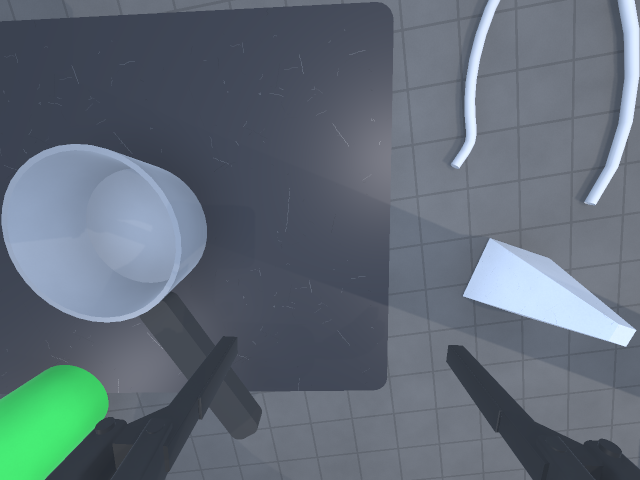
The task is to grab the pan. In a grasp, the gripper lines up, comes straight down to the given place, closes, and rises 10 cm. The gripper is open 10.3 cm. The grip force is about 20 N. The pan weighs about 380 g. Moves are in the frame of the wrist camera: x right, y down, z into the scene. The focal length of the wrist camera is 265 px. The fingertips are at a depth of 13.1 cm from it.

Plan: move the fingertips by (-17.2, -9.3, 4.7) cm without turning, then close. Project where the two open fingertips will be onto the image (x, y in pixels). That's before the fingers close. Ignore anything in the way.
(3, 178) and (155, 183)

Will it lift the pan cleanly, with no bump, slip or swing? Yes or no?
No

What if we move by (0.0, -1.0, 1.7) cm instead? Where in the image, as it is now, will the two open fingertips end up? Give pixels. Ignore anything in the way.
(247, 315) and (432, 322)

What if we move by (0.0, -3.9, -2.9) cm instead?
(214, 274) and (484, 284)
